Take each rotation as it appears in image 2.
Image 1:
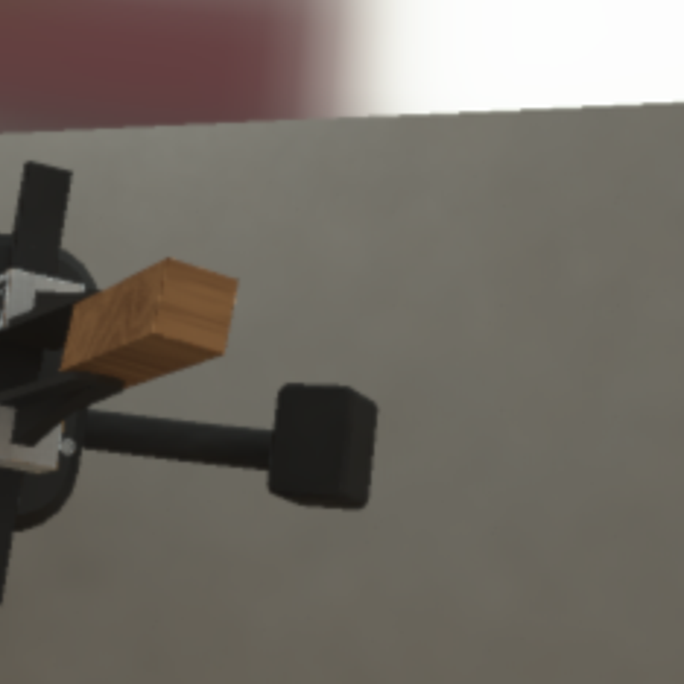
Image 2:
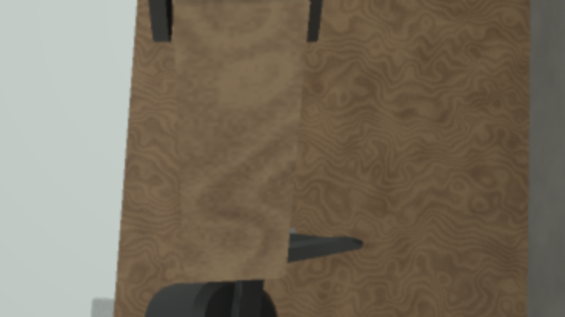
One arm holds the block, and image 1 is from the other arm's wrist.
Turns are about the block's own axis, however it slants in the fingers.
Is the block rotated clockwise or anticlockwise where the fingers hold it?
anticlockwise
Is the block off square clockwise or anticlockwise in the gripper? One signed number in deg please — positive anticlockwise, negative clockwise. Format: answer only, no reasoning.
4
